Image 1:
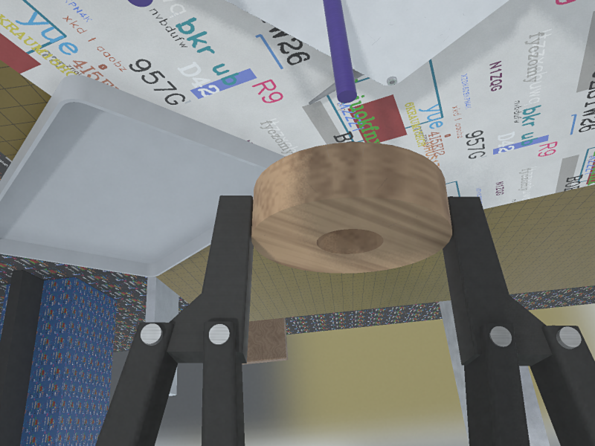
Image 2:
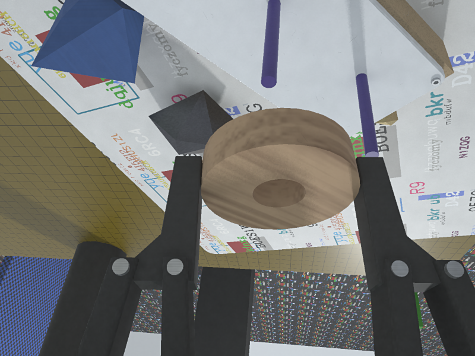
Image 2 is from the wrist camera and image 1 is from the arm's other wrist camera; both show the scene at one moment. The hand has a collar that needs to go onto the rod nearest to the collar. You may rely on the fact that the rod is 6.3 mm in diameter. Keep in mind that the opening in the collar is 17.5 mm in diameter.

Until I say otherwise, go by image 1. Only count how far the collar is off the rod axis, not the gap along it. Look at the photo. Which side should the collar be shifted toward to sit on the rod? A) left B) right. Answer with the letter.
B
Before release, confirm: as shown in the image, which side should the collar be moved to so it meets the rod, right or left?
Right
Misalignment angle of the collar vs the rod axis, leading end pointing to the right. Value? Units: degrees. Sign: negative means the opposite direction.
5
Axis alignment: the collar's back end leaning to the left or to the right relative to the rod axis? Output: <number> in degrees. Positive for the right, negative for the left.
-5
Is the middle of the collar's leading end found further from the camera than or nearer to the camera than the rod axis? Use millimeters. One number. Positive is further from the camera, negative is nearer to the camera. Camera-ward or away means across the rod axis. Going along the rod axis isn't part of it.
-4.2
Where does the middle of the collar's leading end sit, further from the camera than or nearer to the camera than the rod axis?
nearer
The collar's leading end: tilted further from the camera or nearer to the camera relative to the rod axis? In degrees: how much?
1° further
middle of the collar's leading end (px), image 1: (347, 194)
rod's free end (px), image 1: (347, 96)
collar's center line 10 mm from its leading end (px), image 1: (349, 227)
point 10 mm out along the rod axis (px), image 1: (351, 122)
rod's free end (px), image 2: (268, 82)
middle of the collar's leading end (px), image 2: (276, 159)
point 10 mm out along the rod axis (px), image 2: (267, 99)
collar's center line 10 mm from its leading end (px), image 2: (278, 183)
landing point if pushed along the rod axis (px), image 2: (279, 89)
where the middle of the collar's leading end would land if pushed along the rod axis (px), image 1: (332, 90)
